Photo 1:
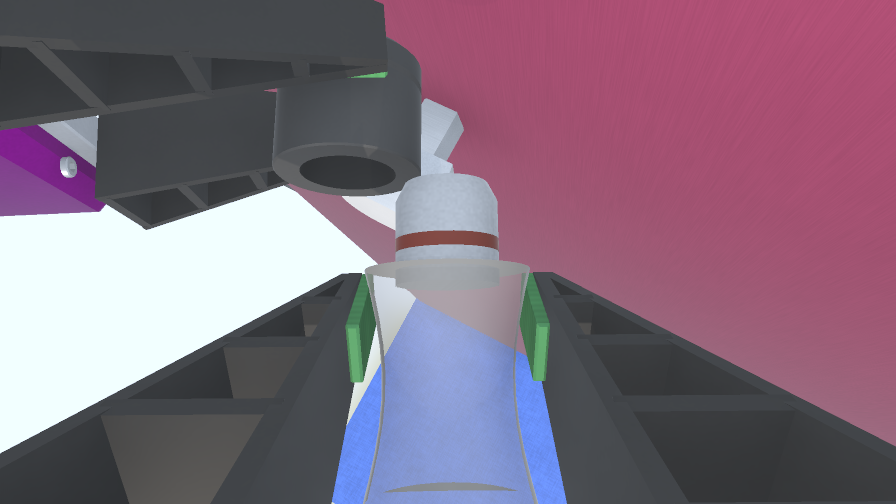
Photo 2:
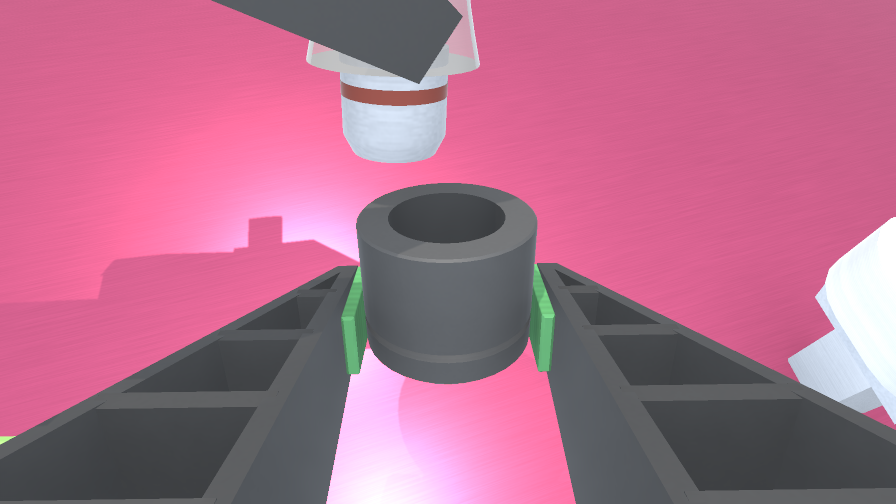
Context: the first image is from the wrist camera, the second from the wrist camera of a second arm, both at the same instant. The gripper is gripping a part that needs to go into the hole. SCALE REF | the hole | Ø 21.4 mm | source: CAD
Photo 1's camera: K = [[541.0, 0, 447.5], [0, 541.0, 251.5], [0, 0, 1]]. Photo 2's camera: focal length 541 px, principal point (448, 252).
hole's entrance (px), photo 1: (348, 174)
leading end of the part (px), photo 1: (446, 185)
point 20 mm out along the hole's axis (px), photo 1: (345, 260)
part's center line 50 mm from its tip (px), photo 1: (449, 435)
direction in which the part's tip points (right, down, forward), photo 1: [-0.01, -0.99, 0.16]
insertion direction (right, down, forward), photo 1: [-0.01, -0.98, 0.22]
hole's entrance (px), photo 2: (446, 215)
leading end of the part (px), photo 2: (394, 149)
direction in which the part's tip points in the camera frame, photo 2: [-0.04, 0.88, 0.47]
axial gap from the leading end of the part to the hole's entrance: 5.7 mm
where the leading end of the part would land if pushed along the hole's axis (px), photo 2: (396, 175)
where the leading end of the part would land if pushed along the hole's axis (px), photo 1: (446, 160)
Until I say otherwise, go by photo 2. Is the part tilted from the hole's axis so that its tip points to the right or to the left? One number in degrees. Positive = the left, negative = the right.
3.1
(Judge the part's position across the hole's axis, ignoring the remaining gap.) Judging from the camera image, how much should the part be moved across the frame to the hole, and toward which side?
9.6 mm toward the right
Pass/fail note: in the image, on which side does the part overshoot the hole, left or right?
Left
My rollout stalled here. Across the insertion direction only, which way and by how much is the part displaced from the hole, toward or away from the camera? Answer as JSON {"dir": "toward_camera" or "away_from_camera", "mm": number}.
{"dir": "away_from_camera", "mm": 21.4}
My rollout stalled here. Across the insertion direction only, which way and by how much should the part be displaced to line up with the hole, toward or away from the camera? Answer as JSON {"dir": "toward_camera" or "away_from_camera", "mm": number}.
{"dir": "toward_camera", "mm": 21.4}
